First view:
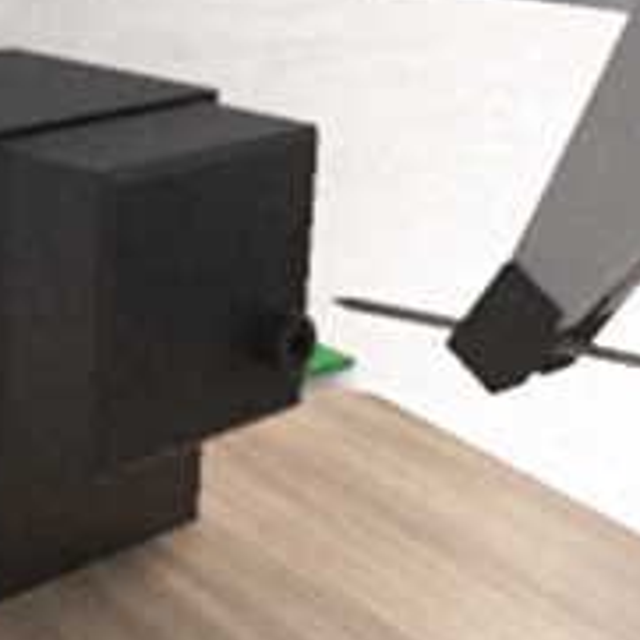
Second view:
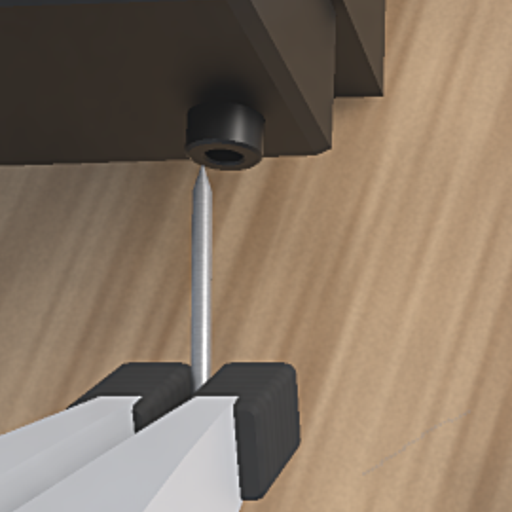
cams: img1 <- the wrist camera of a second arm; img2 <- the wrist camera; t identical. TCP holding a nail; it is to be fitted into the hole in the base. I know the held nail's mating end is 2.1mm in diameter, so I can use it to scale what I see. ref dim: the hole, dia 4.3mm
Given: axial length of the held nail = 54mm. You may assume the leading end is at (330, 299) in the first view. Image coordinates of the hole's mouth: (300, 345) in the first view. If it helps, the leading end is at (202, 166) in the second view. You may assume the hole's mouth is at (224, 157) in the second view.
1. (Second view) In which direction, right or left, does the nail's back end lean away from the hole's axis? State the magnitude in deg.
right, 3°

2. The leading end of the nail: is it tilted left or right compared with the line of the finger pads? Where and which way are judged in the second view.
left

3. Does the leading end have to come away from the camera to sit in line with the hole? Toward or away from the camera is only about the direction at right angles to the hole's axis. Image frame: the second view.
yes

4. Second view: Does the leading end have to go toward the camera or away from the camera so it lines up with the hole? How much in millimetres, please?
away, 7.4 mm

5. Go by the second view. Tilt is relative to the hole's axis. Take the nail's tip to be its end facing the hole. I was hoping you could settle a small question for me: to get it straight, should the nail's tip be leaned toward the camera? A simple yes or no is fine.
Yes

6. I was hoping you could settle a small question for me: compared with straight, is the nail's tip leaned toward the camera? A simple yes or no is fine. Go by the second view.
No
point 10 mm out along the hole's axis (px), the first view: (358, 363)
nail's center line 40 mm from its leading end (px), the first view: (602, 353)
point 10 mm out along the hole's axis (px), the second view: (219, 236)
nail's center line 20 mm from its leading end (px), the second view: (201, 334)
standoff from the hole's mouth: 4.5 mm
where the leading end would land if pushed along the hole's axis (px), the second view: (204, 129)
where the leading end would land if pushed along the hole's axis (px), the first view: (304, 292)
